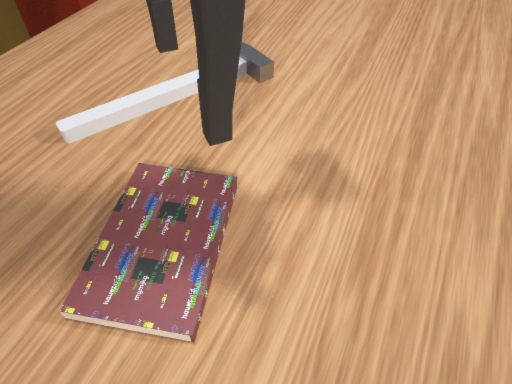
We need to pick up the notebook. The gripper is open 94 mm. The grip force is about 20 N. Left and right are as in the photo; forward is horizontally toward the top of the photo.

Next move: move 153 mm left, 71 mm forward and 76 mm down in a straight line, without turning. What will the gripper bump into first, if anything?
Nothing
